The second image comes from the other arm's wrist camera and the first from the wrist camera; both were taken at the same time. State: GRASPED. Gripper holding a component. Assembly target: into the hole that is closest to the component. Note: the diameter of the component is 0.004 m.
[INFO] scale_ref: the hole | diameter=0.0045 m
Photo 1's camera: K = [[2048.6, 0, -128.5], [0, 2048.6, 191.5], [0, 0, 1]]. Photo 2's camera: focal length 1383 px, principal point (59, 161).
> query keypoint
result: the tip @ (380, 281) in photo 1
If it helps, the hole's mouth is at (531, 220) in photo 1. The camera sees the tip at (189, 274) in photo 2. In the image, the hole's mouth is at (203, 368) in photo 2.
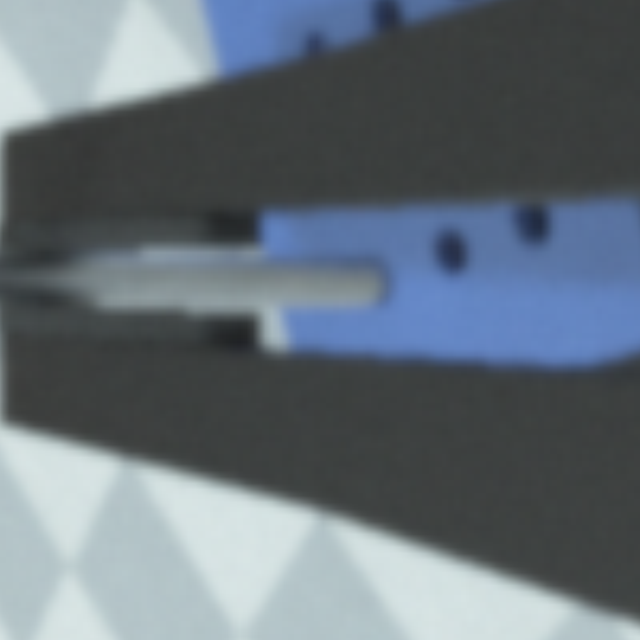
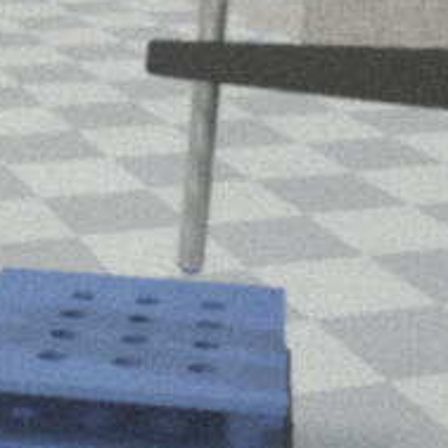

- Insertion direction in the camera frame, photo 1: [0.91, -0.12, 0.40]
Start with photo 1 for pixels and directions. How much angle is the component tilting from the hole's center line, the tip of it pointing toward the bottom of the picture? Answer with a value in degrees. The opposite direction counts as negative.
8.1
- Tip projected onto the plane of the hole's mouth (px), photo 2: (184, 372)
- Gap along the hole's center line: 14 mm
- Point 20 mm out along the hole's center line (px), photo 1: (331, 251)
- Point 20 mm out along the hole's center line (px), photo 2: (210, 232)
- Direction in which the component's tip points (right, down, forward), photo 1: [0.92, 0.03, 0.40]
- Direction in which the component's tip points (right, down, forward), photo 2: [-0.09, 1.00, 0.05]
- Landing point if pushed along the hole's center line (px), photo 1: (520, 259)
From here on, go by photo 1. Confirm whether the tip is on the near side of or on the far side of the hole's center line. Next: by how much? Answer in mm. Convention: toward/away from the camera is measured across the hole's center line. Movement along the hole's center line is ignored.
Far side, 2 mm
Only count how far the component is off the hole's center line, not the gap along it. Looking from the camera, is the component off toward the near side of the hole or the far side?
Far side
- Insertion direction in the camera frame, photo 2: [-0.03, 0.98, 0.18]
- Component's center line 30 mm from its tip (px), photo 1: (49, 278)
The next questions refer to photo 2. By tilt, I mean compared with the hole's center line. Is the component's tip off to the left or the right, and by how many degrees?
The left, 2.2°
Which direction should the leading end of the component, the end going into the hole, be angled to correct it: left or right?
right
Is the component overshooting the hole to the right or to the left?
left
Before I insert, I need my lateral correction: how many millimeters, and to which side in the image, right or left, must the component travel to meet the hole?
3 mm, right
